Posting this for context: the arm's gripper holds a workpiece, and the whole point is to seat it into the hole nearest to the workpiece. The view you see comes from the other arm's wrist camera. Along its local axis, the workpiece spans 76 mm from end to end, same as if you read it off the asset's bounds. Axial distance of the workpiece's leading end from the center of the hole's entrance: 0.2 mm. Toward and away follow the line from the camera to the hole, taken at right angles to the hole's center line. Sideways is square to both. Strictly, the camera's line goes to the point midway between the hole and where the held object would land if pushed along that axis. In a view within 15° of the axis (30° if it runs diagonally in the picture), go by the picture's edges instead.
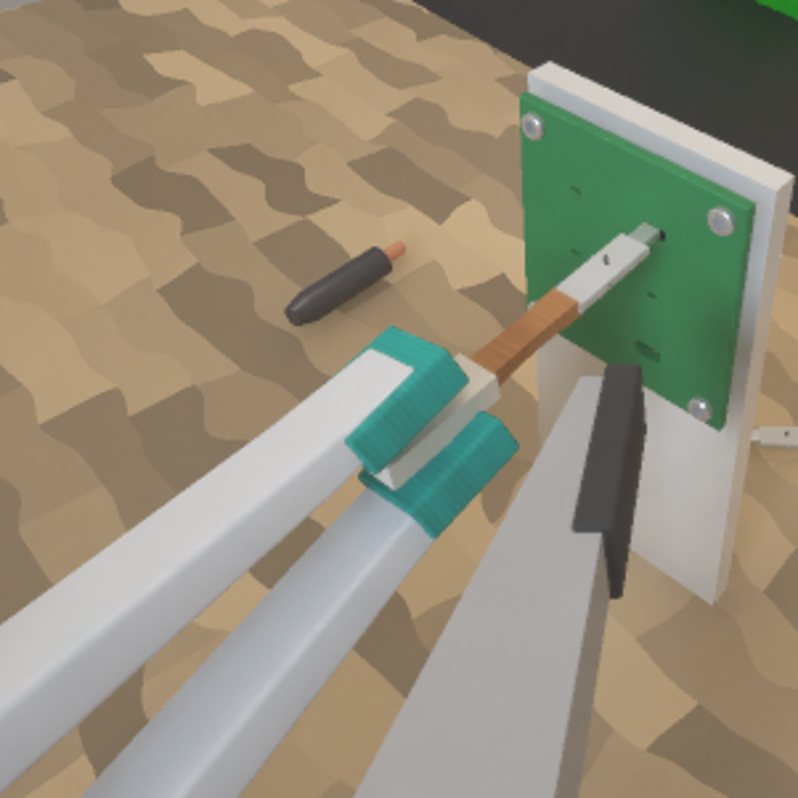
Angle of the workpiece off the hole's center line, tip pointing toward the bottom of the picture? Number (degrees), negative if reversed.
-2
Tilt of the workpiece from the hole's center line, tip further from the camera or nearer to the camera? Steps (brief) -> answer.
Tip at (652, 229)
50 mm back along its center line: (485, 371)
If it were straight, that would be at (484, 357)
The difference has a component of 8.5 px further from the camera
At about 2.57 px/mm, that's 8.5 / 2.57 = 3.3 mm
Its back end leans asin(3.3 / 50) = 4° that way, so its tip points nearer to the camera
Answer: Nearer
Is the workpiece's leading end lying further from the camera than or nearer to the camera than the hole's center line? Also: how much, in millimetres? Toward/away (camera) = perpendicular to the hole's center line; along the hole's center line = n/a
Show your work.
Tip at (652, 229), hole at (655, 232)
Gap along the axis ≈ 0.2 mm
Pushed straight in, it lands at (652, 228)
Its miss has a component of 0.0 px further from the camera
Scale that way ≈ 2.85 px/mm
Offset = 0.0 / 2.85 = 0.0 mm
Answer: 0.0 mm
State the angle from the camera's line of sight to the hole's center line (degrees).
51 deg
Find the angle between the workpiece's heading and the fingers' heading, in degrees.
10 deg
